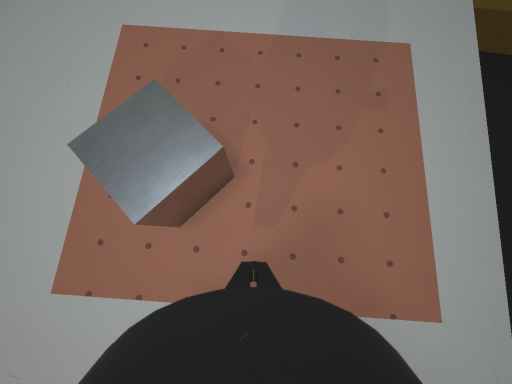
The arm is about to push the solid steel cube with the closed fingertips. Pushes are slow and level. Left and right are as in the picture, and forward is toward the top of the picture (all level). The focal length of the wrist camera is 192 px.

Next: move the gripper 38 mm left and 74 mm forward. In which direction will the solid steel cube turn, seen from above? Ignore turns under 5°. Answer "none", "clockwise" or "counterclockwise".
counterclockwise

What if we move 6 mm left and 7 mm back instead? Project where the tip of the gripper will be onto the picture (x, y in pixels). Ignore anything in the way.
(244, 275)

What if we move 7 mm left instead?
(243, 264)
